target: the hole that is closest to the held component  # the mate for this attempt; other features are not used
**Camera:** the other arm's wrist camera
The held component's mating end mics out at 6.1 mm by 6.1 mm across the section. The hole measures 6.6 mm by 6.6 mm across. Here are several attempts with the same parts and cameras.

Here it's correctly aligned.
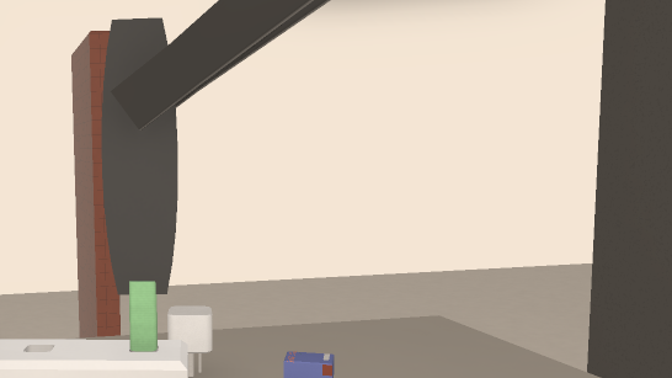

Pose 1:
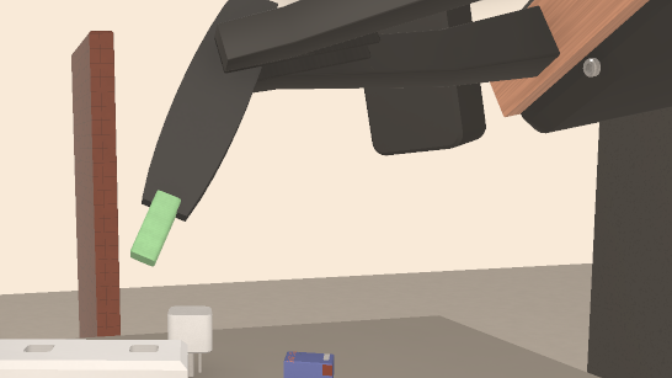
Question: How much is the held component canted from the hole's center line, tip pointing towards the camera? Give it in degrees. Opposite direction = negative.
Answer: 23
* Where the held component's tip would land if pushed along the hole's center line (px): (143, 348)

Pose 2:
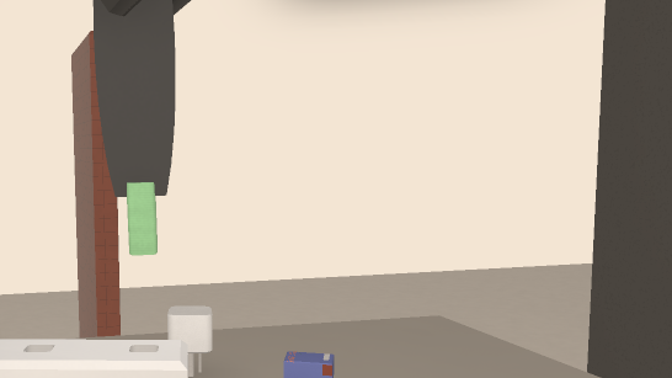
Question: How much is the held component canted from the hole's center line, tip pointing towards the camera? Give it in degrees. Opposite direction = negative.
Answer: -5
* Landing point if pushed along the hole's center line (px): (145, 353)

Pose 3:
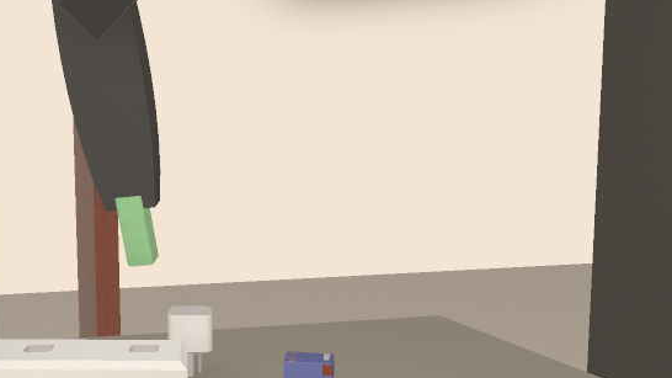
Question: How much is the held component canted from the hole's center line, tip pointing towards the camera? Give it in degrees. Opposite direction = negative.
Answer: -12
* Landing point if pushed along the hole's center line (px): (145, 351)

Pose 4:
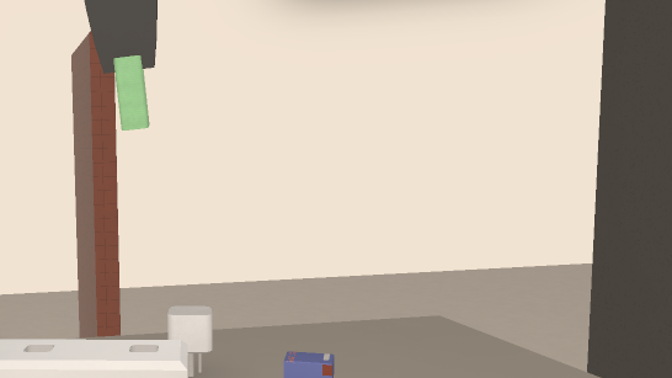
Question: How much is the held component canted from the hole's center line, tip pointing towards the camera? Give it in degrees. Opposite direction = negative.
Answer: -6
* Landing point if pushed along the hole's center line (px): (140, 346)

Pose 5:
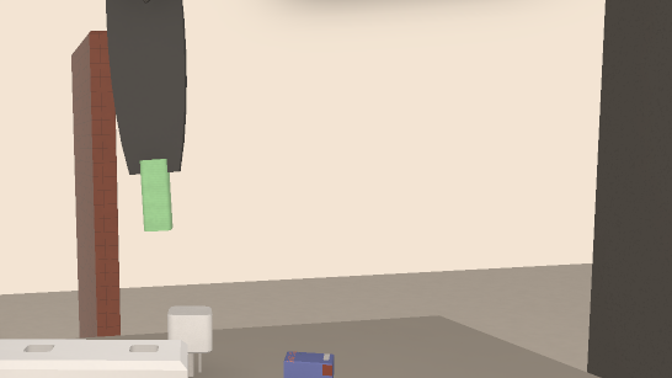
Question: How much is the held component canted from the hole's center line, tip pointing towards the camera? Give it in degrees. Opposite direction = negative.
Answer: 2
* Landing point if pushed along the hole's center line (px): (160, 348)

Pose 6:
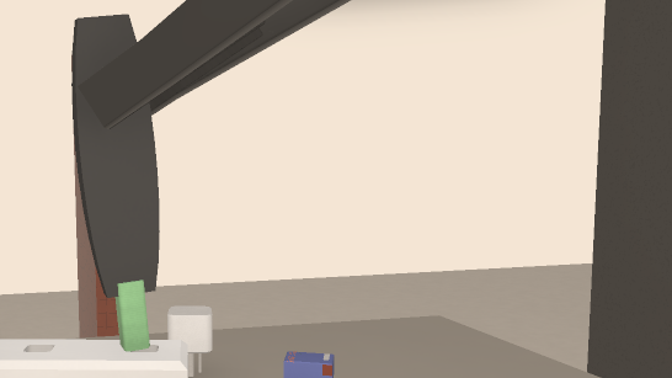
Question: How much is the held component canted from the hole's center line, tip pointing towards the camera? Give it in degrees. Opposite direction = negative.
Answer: -4
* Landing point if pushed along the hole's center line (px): (135, 348)

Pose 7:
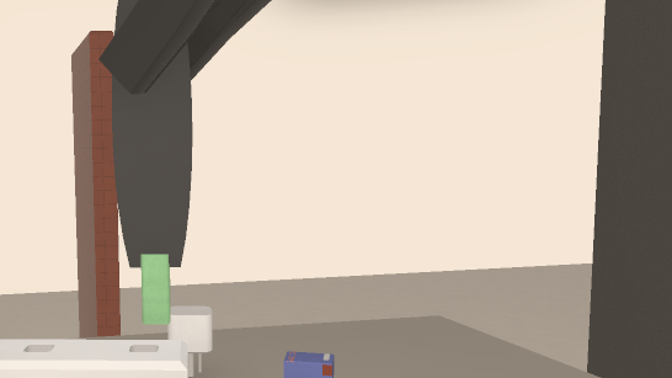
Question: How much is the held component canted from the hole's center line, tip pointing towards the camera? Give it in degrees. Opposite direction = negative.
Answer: -6
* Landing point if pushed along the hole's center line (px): (157, 352)
